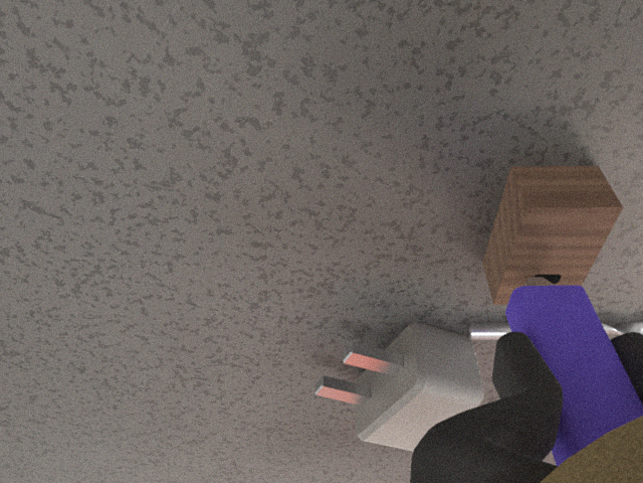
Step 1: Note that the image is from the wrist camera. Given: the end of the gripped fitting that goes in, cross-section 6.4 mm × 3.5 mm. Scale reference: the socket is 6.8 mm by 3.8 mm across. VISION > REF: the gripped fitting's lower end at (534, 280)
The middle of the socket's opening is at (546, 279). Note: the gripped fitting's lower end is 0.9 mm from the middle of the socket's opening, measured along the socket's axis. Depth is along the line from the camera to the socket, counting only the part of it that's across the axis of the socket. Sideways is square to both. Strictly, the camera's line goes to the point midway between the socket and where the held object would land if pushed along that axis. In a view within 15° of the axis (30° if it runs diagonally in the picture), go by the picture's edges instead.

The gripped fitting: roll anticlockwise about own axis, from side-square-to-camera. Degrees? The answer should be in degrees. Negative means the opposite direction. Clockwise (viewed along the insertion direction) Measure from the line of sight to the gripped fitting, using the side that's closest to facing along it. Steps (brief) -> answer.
Across its tip, its midline runs from (526, 280) to (543, 280)
Square to the camera, that would run from (526, 282) to (543, 277)
So it's rolled about 28° clockwise
So: -28
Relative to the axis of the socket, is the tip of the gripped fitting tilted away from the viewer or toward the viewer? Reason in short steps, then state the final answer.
Tip at (534, 280)
30 mm back along its center line: (580, 390)
If it were straight, that would be at (575, 393)
The difference has a component of 2.0 px toward the viewer
At about 2.35 px/mm, that's 2.0 / 2.35 = 0.9 mm
Its rear end leans asin(0.9 / 30) = 2° that way, so its tip points away from the viewer
So: Away
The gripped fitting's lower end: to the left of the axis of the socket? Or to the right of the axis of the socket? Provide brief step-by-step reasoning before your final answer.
Tip at (534, 280), socket at (546, 279)
Gap along the axis ≈ 0.9 mm
Pushed straight in, it lands at (534, 277)
Its miss has a component of 10.8 px to the left
Scale that way ≈ 4.37 px/mm
Offset = 10.8 / 4.37 = 2.5 mm
So: Left
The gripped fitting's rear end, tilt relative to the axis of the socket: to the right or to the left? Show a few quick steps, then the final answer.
Tip at (534, 280)
30 mm back along its center line: (580, 390)
If it were straight, that would be at (575, 393)
The difference has a component of 6.0 px to the right
At about 5.36 px/mm, that's 6.0 / 5.36 = 1.1 mm
Its rear end leans asin(1.1 / 30) = 2° that way, so its tip points to the left
So: Right
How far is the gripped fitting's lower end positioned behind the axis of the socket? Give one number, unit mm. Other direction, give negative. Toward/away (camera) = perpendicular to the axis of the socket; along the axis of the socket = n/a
-2.1
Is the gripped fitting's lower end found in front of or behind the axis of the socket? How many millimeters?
2.1 mm in front
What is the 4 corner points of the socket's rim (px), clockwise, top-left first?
(534, 274), (562, 274), (557, 284), (530, 284)
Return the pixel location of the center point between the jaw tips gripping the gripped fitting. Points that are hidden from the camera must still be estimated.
(564, 356)
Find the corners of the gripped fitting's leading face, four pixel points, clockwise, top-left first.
(527, 277), (544, 277), (541, 282), (525, 283)
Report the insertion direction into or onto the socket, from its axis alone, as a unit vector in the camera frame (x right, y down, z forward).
[0.02, -0.71, 0.70]
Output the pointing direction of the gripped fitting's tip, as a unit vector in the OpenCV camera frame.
[0.00, -0.68, 0.73]
